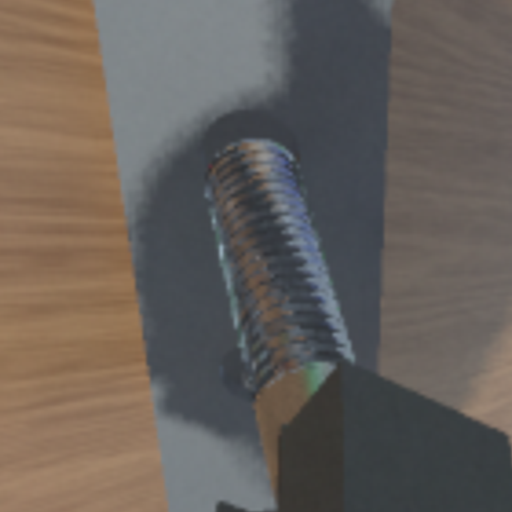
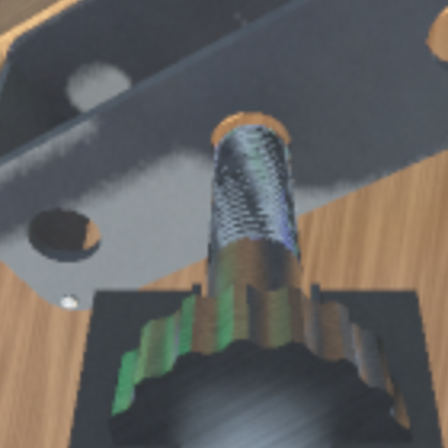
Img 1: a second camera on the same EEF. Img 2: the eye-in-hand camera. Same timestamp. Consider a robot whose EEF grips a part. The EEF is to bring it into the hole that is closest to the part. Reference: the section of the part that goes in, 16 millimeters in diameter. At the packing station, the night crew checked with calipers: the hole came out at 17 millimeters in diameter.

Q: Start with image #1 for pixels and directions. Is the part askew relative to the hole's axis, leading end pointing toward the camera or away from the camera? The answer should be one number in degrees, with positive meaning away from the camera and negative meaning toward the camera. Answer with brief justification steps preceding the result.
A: Leading end at (250, 173)
30 mm back along its center line: (283, 301)
If it were straight, that would be at (240, 283)
The difference has a component of 17.6 px away from the camera
At about 5.27 px/mm, that's 17.6 / 5.27 = 3.3 mm
Its rear end leans asin(3.3 / 30) = 6° that way, so its leading end points toward the camera
=> -6
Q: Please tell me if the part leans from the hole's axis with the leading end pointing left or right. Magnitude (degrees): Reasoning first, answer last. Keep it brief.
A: Leading end at (250, 173)
30 mm back along its center line: (283, 301)
If it were straight, that would be at (240, 283)
The difference has a component of 45.6 px right
At about 6.72 px/mm, that's 45.6 / 6.72 = 6.8 mm
Its rear end leans asin(6.8 / 30) = 13° that way, so its leading end points left
=> Left, 13 degrees
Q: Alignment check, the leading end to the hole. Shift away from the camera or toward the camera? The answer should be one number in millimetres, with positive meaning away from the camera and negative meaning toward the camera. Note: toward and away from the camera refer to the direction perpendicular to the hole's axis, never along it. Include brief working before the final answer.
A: Image #1: leading end at (250, 173), hole at (249, 154)
Image #2: leading end at (252, 157), hole at (250, 145)
Let g be the gap along the axis, d the offset away from image #1's camera, and s the offset to the right in image #1
s ≈ 0.5 mm
In image #1 it looks 3.2 mm out along the axis: 0.52 g + 0.85 d = 3.2
In image #2 it looks 2.5 mm out along the axis: 0.61 g - 0.33 d - 0.72 s = 2.5
Solving: g = 5.1 mm, d = 0.7 mm
=> -0.7
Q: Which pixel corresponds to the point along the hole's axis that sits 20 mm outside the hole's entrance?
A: (243, 221)
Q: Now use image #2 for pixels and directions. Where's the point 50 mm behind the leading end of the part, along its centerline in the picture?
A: (254, 280)
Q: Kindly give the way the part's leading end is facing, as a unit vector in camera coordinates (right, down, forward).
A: [-0.01, -0.46, 0.89]
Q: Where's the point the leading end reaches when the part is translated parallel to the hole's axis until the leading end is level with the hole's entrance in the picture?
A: (252, 142)
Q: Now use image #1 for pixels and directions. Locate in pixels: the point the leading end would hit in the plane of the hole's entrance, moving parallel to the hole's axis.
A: (252, 157)
